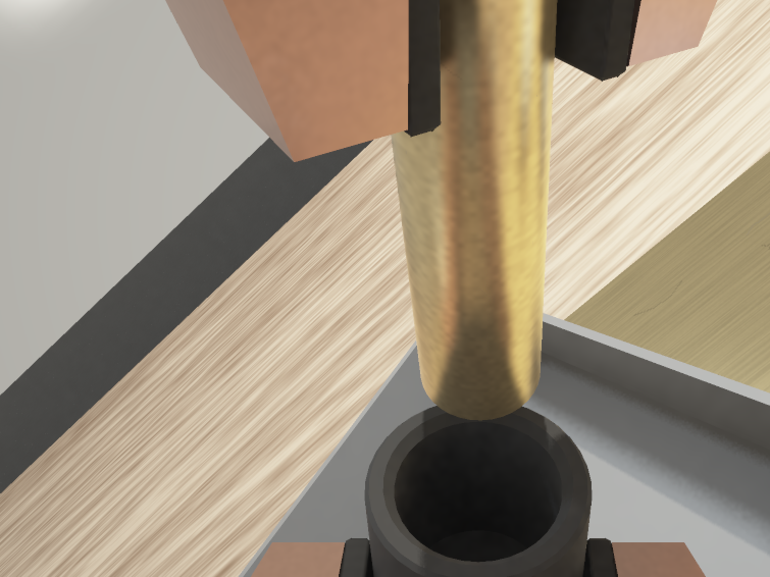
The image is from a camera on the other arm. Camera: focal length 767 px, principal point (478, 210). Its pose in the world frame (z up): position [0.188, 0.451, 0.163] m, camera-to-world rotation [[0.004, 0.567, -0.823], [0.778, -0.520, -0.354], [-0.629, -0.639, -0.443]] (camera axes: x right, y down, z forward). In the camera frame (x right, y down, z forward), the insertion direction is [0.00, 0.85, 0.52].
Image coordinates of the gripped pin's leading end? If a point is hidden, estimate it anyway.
(480, 374)
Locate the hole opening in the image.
(478, 478)
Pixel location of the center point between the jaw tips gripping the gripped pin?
(460, 67)
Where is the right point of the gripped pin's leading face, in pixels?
(530, 373)
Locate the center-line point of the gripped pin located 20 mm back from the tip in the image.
(474, 224)
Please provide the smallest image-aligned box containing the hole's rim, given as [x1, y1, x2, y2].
[393, 415, 562, 554]
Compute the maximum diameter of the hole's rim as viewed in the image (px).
169
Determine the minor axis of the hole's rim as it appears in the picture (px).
139
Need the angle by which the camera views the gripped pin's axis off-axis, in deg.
37
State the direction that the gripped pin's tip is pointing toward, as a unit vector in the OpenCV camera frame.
[0.03, 0.75, 0.66]
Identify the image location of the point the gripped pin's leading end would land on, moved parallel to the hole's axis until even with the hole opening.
(480, 396)
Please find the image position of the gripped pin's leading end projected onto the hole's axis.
(478, 455)
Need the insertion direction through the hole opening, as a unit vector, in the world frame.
[0.05, -0.63, -0.78]
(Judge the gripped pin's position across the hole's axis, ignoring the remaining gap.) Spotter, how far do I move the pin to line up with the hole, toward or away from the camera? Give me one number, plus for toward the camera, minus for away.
+10 mm
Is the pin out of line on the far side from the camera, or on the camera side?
On the far side from the camera, 10 mm.
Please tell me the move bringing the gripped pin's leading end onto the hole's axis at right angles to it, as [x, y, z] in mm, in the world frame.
[10.1, 0.1, 0.6]
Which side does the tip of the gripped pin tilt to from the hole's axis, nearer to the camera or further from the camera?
Further
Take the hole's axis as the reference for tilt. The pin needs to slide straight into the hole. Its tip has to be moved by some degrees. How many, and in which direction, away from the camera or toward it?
10 degrees, toward the camera.
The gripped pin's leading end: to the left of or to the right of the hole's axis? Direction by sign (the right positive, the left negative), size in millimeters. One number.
0
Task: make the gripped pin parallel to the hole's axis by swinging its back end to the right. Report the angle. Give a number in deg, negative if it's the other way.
1
